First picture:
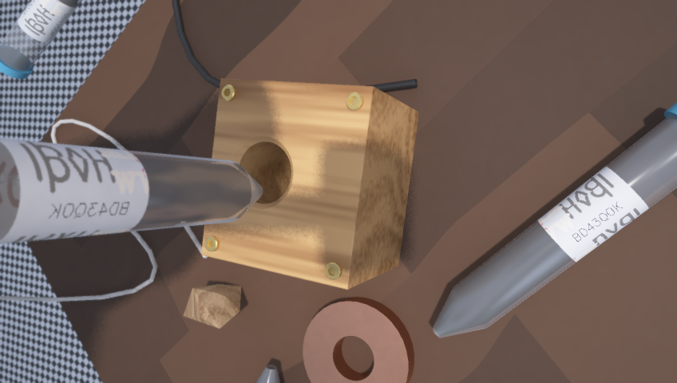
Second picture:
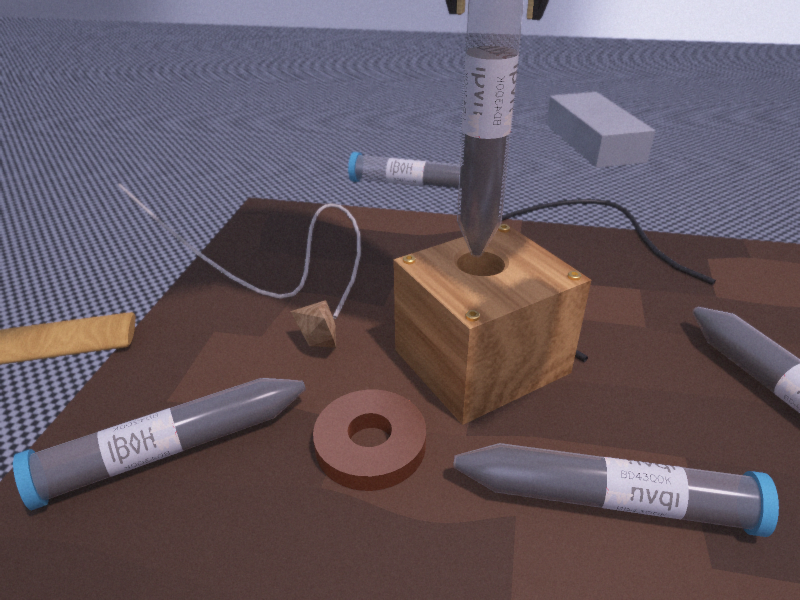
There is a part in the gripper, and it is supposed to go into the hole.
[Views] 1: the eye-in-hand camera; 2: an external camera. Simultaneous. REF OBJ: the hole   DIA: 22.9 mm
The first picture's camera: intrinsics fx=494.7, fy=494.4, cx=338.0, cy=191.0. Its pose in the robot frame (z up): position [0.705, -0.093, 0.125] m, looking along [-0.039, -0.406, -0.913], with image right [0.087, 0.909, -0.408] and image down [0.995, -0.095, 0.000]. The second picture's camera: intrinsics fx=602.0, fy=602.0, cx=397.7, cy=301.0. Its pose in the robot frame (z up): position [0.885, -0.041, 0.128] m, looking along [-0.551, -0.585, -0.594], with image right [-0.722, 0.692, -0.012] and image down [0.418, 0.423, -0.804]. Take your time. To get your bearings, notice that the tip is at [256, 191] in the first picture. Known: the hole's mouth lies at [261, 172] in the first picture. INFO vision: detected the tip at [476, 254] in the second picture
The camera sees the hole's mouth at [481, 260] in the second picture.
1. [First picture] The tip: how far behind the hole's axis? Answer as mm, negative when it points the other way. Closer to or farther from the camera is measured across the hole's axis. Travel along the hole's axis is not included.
-3.4
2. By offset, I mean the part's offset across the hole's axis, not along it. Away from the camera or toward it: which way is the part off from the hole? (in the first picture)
toward
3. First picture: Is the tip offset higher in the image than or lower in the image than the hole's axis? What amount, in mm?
6.7 mm lower
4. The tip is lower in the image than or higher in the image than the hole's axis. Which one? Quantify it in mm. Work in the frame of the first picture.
6.7 mm lower
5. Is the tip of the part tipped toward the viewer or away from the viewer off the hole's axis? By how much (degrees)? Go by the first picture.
0 deg
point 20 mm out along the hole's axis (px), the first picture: [227, 170]
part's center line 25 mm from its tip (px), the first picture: [210, 191]
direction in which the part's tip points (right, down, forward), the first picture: [0.41, 0.00, 0.91]
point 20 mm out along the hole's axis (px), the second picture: [484, 223]
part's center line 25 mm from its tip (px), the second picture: [480, 205]
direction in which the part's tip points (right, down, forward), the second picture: [0.01, 0.80, 0.59]
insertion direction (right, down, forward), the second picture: [0.01, 0.80, 0.59]
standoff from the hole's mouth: 7.7 mm
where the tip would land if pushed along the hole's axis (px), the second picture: [475, 268]
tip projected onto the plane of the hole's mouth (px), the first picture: [268, 191]
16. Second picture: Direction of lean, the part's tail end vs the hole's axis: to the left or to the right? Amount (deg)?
0 deg
